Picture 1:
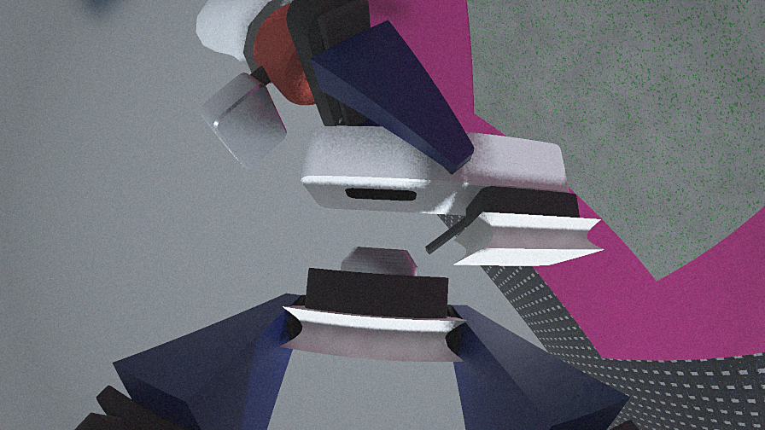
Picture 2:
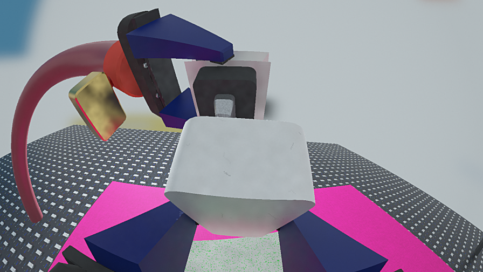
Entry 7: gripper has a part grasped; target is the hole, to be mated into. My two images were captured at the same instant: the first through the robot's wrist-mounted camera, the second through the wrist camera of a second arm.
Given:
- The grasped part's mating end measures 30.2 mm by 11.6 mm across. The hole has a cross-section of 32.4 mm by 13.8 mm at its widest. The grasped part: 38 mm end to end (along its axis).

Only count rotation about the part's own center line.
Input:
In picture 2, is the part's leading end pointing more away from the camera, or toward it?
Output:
toward

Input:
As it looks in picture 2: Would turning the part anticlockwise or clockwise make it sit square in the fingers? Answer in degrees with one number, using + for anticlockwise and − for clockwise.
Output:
+1.7

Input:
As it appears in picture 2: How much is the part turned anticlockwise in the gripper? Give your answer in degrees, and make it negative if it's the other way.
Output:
-1.7

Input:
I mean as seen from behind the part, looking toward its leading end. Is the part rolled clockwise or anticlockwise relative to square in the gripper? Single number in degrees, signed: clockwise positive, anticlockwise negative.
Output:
-1.7
